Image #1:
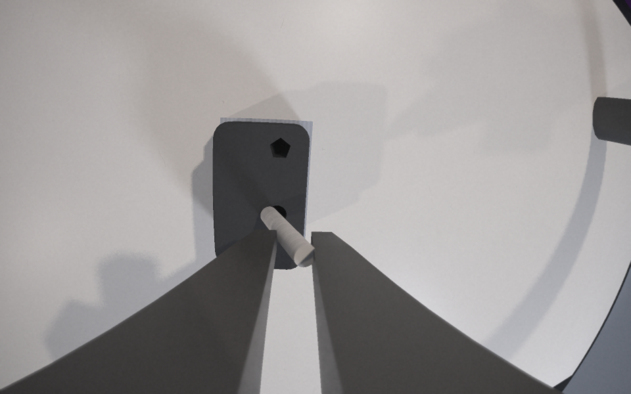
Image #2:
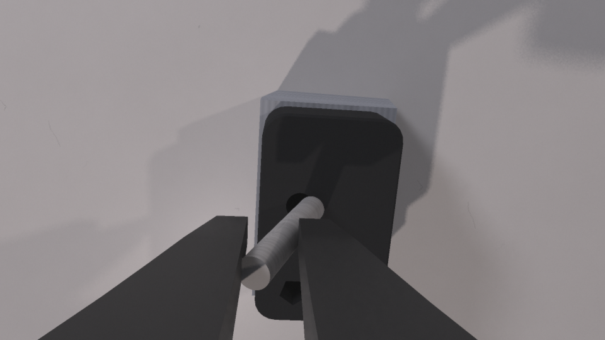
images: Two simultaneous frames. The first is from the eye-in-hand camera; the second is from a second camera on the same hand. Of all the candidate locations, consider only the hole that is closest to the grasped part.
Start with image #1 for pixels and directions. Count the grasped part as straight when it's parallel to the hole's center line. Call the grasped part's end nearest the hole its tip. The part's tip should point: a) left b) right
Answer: b

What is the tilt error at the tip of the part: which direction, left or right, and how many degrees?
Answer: Left, 20°

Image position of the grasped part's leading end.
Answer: (268, 215)

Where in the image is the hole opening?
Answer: (277, 214)

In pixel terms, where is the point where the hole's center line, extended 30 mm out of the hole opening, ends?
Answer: (271, 242)

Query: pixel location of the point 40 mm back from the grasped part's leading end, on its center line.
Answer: (304, 254)

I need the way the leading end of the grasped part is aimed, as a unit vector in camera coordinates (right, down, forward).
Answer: [-0.40, -0.24, 0.88]

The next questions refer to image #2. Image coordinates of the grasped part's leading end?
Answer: (311, 208)

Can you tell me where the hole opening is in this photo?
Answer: (299, 206)

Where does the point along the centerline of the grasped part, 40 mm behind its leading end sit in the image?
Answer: (255, 270)

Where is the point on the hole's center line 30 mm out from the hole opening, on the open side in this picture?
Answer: (305, 251)

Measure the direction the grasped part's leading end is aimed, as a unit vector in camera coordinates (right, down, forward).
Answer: [0.30, -0.23, 0.93]

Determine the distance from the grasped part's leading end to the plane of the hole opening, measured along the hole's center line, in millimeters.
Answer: 1.4 mm

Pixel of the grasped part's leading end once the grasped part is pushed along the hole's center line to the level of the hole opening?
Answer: (311, 206)

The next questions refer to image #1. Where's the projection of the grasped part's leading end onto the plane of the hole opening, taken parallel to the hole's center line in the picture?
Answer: (269, 213)

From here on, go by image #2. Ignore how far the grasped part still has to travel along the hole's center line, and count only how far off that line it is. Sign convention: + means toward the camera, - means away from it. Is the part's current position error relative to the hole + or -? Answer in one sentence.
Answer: The error is -.

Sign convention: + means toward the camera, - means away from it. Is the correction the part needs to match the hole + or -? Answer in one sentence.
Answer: The correction is +.
